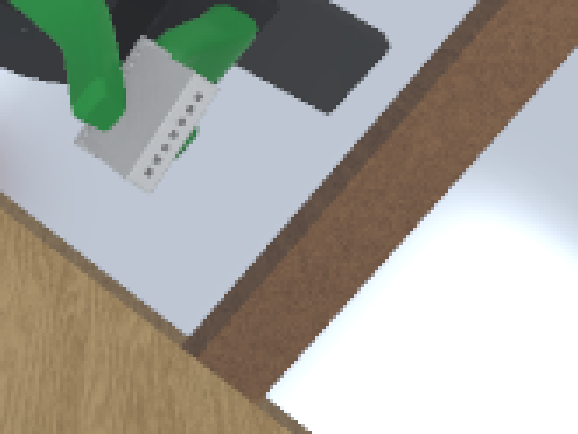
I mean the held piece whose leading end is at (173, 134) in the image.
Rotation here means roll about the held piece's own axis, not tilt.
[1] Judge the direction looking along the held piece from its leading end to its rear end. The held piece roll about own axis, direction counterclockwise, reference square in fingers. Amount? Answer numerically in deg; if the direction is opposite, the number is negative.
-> -5
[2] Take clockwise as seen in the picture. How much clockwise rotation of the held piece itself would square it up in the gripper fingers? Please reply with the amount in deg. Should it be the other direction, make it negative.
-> -5
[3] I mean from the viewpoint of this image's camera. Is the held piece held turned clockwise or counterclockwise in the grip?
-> Clockwise
